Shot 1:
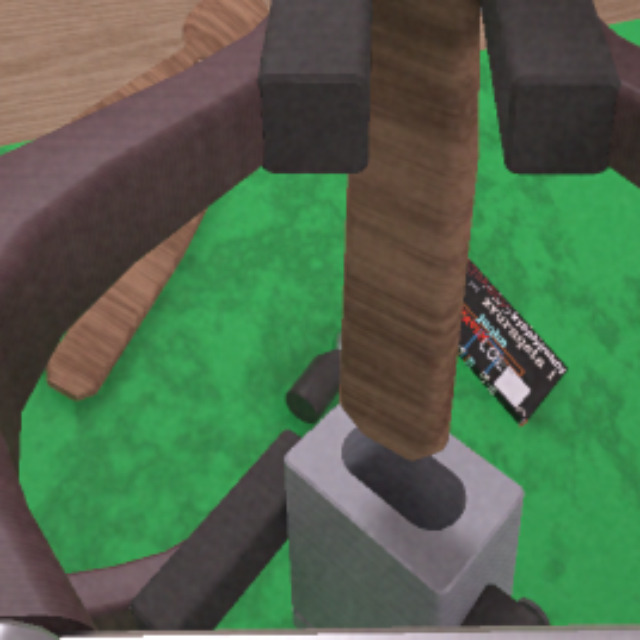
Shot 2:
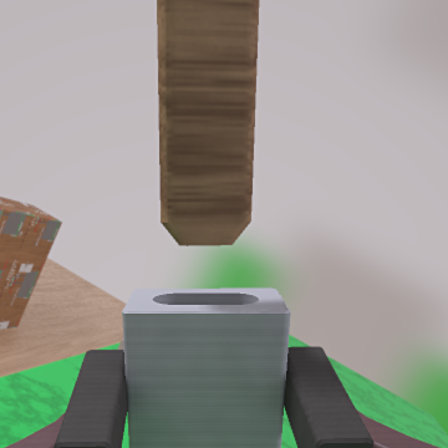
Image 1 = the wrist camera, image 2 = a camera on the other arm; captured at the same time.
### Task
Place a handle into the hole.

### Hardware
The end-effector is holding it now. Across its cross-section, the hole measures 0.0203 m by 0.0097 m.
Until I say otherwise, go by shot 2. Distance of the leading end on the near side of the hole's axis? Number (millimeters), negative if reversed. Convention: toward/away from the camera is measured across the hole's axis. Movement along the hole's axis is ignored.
2.6
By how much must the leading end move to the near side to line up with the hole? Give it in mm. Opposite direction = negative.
-2.6
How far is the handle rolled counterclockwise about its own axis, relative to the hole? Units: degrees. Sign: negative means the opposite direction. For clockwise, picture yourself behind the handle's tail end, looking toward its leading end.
10
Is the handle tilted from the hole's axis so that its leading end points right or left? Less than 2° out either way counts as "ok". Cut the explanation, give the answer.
ok
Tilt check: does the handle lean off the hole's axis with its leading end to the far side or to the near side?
Near side
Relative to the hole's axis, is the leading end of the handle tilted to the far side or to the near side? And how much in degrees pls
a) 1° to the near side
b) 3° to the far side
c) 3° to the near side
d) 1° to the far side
c
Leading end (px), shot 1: (391, 437)
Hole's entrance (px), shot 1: (402, 473)
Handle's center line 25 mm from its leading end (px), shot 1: (401, 300)
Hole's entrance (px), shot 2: (205, 298)
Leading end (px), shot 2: (205, 244)
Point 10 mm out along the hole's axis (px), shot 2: (205, 245)
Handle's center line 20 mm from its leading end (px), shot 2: (207, 121)
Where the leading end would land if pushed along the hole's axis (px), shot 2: (205, 302)
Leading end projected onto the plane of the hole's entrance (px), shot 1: (390, 486)
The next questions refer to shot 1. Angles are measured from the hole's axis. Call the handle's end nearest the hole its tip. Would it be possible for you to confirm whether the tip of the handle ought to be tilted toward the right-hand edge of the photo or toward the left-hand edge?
It ought to be tilted toward the right-hand edge.
